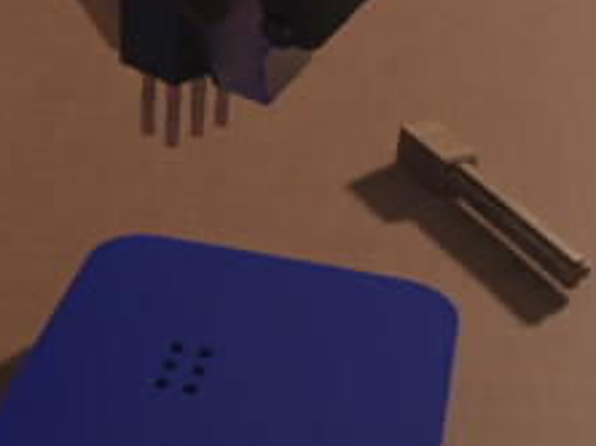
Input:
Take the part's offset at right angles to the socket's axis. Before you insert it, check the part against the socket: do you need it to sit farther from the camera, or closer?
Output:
Farther
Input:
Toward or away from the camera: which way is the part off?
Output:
Toward the camera
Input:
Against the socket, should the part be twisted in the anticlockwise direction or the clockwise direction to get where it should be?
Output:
anticlockwise
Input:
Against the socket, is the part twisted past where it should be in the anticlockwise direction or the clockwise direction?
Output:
clockwise
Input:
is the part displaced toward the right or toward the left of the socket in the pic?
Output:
toward the left
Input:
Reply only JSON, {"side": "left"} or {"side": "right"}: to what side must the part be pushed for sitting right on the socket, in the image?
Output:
{"side": "right"}
